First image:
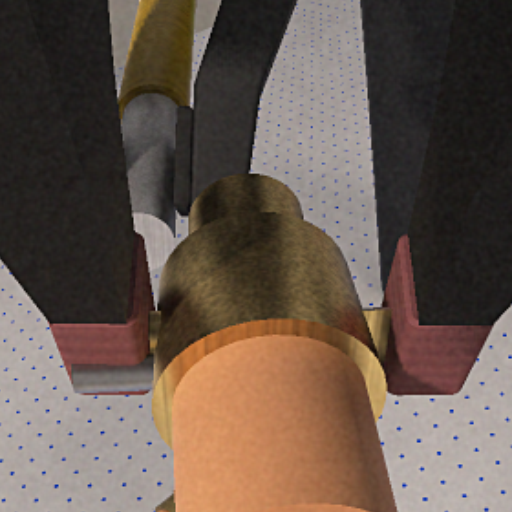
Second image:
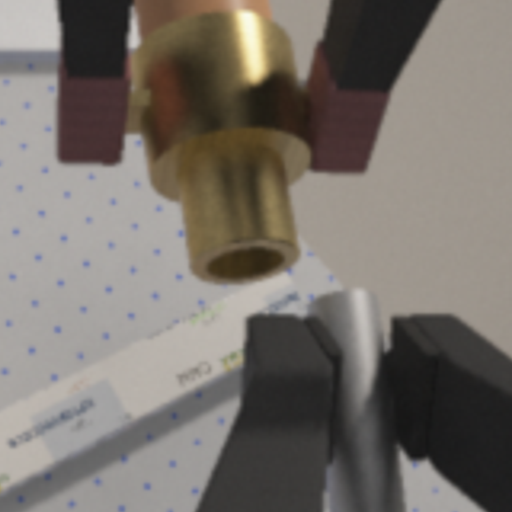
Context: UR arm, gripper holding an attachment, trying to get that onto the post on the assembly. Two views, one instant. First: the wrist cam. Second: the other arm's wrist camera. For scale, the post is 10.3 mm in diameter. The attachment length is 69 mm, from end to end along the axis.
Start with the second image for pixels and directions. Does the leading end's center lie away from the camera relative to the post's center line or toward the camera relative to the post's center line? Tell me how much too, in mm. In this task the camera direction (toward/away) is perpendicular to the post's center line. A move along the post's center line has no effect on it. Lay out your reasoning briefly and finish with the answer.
The second image: leading end at [245, 263], post at [342, 304]
The first image: leading end at [245, 220], post at [137, 243]
Let g be the gap along the axis, d the offset away from the second image's camera, and s the offset to the right in the second image
s ≈ -12.4 mm
In the second image it looks 7.0 mm out along the axis: 0.93 g - 0.36 d - 0.01 s = 7.0
In the first image it looks -4.4 mm out along the axis: 0.61 g + 0.79 d - 0.1 s = -4.4
Solving: g = 3.6 mm, d = -9.9 mm
Answer: toward, 9.9 mm
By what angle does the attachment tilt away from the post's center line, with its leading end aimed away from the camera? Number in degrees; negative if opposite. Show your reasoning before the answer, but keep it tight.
Leading end at [245, 263]
30 mm back along its center line: [214, 74]
If it were straight, that would be at [222, 75]
The difference has a component of 1.7 px toward the camera
At about 3.78 px/mm, that's 1.7 / 3.78 = 0.4 mm
Its tail end leans asin(0.4 / 30) = 1° that way, so its leading end points away from the camera
Answer: 1
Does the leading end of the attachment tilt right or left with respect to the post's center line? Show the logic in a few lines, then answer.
Leading end at [245, 263]
30 mm back along its center line: [214, 74]
If it were straight, that would be at [222, 75]
The difference has a component of 7.8 px left
At about 6.92 px/mm, that's 7.8 / 6.92 = 1.1 mm
Its tail end leans asin(1.1 / 30) = 2° that way, so its leading end points right
Answer: right
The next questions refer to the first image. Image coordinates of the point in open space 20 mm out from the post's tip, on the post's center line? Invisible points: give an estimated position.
[127, 343]
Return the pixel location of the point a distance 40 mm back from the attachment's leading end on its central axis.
[278, 463]
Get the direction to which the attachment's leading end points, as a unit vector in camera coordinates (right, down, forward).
[-0.12, -0.65, 0.75]
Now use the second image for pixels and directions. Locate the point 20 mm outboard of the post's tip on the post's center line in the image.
[323, 177]
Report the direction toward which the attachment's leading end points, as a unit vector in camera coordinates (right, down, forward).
[0.08, 0.95, -0.30]
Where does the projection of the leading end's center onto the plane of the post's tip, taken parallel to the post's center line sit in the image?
[248, 288]
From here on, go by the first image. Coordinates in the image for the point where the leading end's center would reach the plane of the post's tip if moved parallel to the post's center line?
[244, 205]
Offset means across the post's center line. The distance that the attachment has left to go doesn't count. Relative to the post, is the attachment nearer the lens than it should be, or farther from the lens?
Nearer
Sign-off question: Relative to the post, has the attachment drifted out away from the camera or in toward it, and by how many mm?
In toward the camera, 6.8 mm
